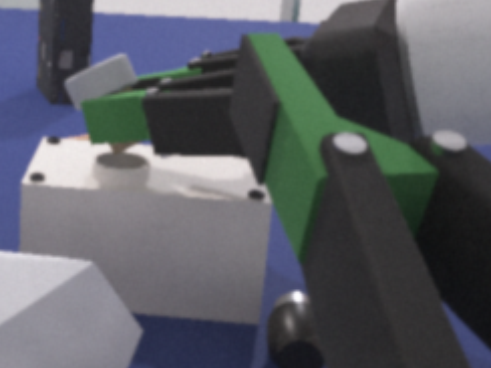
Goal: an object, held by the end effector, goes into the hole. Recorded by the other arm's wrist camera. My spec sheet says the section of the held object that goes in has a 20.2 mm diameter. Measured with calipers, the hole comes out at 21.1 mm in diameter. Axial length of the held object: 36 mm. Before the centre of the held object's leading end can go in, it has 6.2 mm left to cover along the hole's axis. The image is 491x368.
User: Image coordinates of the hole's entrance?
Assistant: (121, 160)
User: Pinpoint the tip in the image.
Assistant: (132, 146)
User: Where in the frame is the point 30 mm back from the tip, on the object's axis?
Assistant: (100, 80)
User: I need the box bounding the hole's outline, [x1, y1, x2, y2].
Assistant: [95, 151, 146, 169]
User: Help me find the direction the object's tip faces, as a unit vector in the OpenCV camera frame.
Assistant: [0.43, 0.90, -0.05]
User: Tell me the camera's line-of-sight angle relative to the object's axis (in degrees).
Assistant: 87°
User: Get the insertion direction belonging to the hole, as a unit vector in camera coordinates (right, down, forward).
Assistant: [-0.05, 0.97, 0.24]
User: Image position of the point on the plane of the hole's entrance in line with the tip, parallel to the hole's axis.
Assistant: (131, 160)
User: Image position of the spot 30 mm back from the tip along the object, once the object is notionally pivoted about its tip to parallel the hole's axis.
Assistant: (136, 75)
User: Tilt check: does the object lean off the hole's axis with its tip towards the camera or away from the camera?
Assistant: Towards
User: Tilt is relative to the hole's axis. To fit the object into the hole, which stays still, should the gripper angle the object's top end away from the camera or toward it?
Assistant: Angle the top end 16 degrees toward the camera.
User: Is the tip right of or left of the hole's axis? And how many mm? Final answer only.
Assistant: Right, 4.2 mm
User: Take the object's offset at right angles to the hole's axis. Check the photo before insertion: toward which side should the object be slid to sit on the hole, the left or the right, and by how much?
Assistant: The left, 4.2 mm
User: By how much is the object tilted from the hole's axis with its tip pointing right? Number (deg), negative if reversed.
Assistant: +29
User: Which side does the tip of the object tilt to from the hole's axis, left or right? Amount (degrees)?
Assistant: Right, 29°
